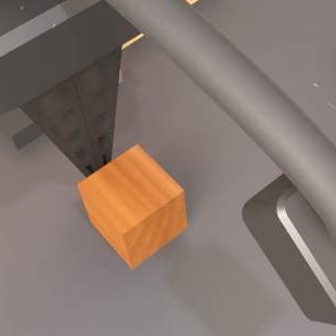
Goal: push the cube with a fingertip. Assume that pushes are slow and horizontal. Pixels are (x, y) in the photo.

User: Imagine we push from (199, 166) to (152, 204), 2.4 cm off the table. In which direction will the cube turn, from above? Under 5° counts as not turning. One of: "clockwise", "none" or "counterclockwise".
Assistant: clockwise
